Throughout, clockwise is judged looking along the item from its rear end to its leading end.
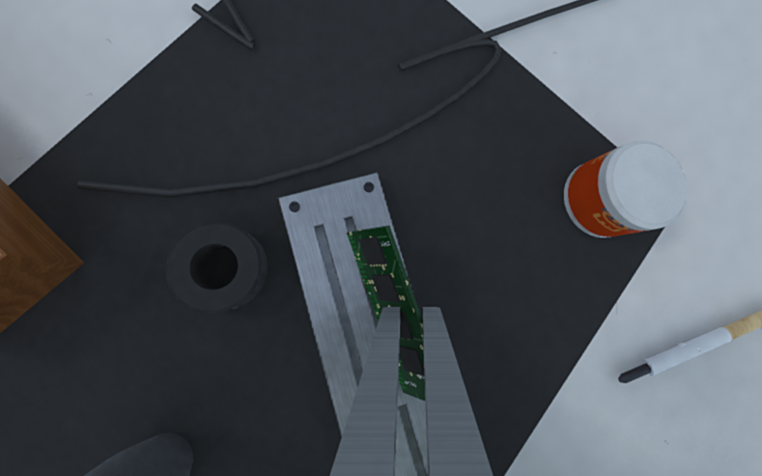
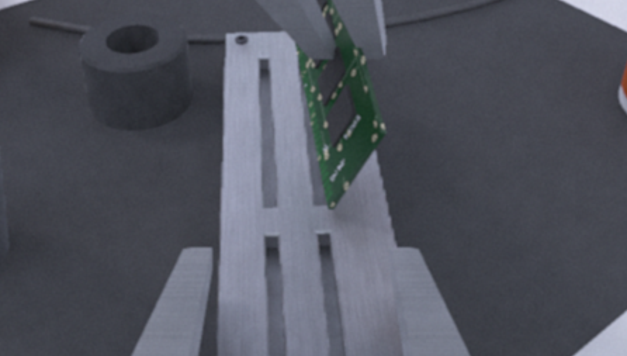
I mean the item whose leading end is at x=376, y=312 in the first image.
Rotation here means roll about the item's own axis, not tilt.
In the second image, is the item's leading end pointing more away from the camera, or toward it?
Away
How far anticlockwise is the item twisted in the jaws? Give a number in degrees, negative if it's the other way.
+23
